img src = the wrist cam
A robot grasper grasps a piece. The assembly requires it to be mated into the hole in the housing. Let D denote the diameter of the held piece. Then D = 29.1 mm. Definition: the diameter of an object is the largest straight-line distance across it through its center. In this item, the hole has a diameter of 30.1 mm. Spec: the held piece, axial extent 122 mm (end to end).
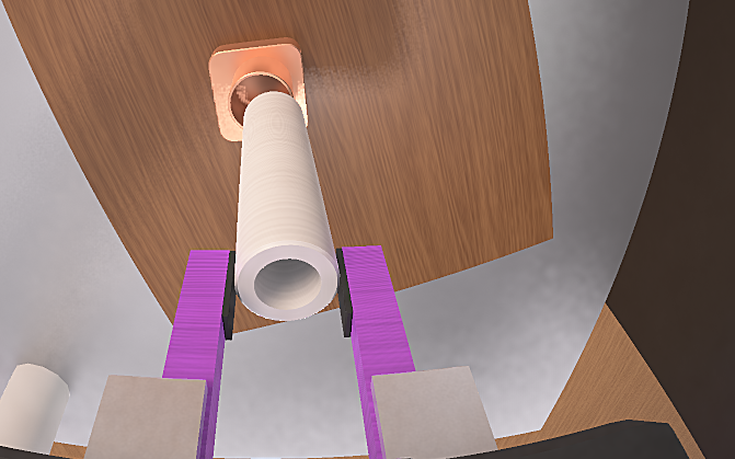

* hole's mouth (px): (260, 104)
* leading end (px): (273, 119)
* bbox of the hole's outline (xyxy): [230, 74, 291, 132]
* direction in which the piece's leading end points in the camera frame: [-0.04, -0.41, 0.91]
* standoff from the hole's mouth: 6 mm
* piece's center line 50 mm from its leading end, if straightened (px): (273, 166)
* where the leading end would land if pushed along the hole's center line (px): (273, 115)

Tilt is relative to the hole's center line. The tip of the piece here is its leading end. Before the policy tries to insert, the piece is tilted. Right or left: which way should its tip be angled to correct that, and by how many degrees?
Right, 2 degrees

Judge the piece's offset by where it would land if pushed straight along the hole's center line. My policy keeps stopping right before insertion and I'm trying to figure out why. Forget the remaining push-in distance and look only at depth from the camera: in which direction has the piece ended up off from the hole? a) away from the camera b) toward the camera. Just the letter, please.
a

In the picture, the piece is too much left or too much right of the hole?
Too much right
